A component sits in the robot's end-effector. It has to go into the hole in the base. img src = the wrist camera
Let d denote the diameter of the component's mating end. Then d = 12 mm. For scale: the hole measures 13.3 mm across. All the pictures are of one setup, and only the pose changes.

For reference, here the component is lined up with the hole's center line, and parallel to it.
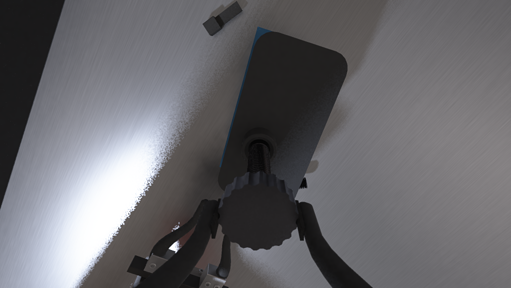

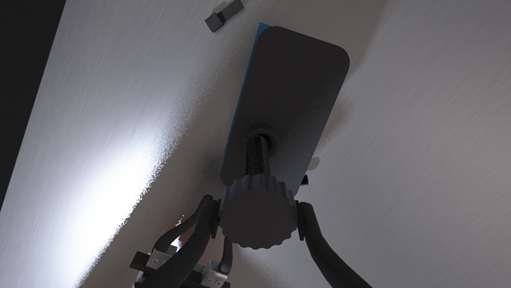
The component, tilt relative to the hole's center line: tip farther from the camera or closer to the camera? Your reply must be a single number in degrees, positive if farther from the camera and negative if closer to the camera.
-5.7
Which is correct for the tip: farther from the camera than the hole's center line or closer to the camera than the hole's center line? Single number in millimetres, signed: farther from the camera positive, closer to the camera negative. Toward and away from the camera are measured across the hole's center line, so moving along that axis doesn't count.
-2.2
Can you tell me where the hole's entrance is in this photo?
(261, 145)
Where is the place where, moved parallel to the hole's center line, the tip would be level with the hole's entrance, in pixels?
(256, 141)

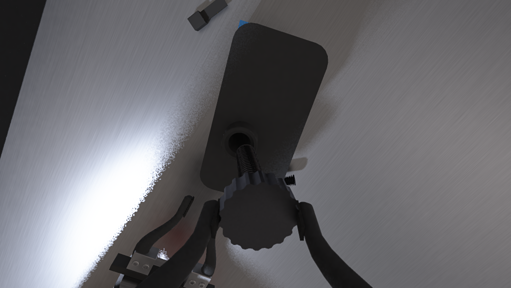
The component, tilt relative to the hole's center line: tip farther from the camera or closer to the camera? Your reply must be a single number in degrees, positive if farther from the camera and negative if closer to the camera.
1.9
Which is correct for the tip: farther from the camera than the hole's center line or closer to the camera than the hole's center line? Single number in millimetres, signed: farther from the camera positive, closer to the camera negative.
4.3
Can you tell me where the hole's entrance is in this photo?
(239, 144)
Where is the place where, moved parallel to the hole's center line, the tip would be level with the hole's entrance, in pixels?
(245, 152)

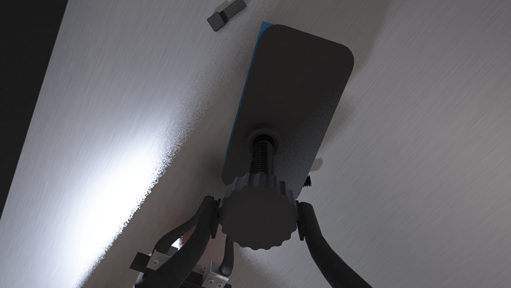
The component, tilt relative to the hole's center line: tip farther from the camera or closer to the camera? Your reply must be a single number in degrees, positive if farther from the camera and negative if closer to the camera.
-1.9
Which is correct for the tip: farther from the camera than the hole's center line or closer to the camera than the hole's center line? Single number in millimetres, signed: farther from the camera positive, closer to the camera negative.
1.9
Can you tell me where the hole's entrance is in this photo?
(263, 145)
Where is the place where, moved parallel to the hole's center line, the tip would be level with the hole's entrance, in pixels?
(263, 148)

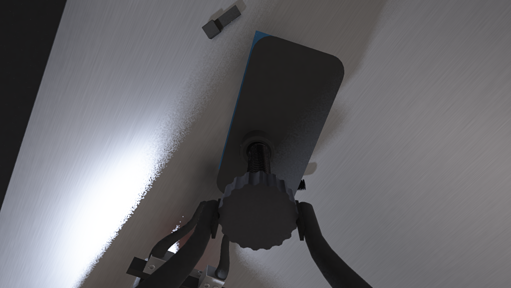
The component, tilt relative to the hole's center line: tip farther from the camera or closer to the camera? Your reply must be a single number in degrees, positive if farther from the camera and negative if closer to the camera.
0.0
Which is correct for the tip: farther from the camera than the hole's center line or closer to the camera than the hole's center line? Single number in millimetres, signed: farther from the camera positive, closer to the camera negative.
-1.7
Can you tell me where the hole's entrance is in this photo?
(257, 153)
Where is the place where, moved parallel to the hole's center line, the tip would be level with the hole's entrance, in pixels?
(259, 150)

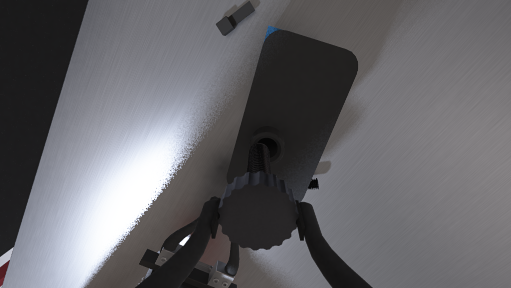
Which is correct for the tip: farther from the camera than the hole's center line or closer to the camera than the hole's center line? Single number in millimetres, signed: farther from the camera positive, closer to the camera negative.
1.4
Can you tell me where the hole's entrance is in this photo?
(266, 149)
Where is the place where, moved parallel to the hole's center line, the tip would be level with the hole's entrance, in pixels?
(259, 150)

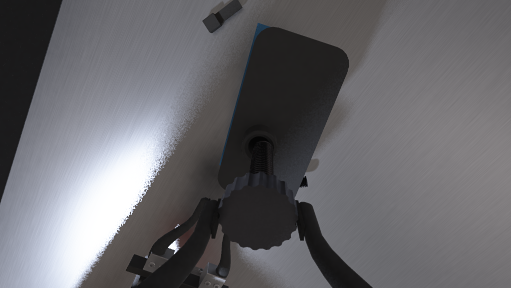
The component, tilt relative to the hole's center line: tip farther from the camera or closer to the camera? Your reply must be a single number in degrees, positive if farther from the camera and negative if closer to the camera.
-1.6
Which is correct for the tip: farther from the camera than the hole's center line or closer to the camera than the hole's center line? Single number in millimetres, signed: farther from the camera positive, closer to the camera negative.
0.8
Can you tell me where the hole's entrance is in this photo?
(259, 148)
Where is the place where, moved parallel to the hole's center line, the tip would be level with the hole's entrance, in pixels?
(263, 149)

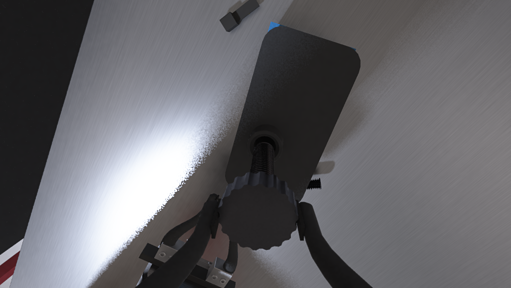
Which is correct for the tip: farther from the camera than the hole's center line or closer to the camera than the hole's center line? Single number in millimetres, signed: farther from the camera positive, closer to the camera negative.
1.7
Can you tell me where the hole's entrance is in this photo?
(264, 147)
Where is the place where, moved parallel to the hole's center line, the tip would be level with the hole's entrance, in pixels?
(264, 150)
